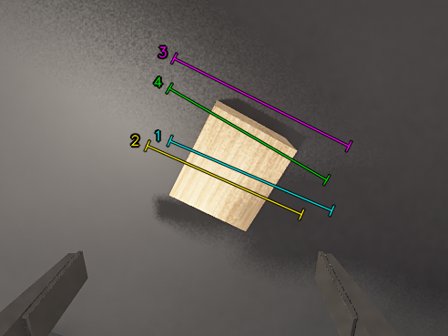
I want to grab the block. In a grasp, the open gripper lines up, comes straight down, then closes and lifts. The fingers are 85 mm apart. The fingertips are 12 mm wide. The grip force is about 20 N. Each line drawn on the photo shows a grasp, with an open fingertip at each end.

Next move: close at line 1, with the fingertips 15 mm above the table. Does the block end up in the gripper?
Yes
